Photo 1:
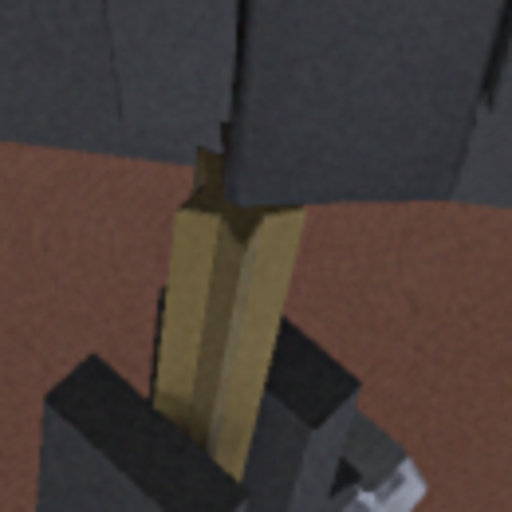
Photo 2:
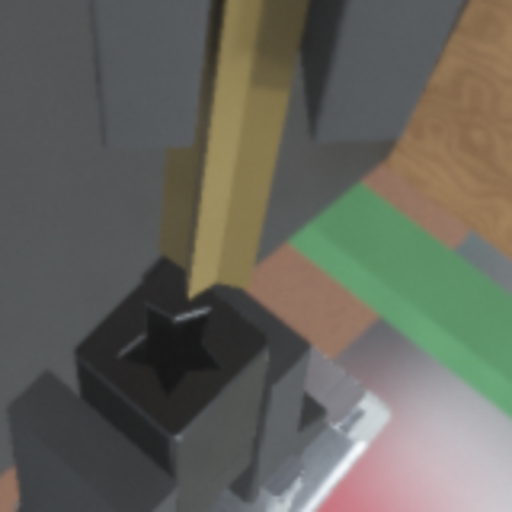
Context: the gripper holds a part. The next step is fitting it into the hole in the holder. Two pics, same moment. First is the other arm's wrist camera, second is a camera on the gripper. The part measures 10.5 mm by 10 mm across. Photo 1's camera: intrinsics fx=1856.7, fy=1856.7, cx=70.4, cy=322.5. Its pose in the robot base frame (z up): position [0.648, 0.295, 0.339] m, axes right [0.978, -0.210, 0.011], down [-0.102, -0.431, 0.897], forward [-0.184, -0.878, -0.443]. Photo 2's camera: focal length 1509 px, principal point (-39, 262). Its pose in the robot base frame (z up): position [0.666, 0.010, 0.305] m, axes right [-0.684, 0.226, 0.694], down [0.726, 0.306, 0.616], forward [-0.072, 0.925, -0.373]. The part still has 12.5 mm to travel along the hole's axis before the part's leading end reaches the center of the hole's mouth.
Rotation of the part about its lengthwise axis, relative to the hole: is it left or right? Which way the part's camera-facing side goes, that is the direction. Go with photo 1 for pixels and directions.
Right

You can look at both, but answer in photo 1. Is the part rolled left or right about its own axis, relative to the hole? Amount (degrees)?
19° right

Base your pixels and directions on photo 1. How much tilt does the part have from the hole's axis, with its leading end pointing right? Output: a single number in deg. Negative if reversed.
+3

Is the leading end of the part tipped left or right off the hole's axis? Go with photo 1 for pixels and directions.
Right

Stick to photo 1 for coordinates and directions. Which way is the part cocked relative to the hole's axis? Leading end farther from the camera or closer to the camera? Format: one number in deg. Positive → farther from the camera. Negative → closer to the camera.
+1

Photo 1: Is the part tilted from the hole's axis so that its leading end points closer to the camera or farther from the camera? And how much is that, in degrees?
1° farther
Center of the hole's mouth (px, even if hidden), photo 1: (333, 110)
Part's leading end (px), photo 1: (240, 191)
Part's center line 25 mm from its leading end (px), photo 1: (216, 326)
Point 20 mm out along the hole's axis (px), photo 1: (312, 238)
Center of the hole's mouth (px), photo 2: (172, 346)
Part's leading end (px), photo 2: (209, 258)
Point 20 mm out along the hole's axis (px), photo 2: (173, 270)
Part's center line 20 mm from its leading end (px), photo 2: (224, 162)
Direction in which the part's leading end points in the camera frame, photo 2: [0.08, 0.46, 0.89]
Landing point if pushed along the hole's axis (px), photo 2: (206, 306)
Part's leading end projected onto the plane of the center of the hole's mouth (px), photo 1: (247, 107)
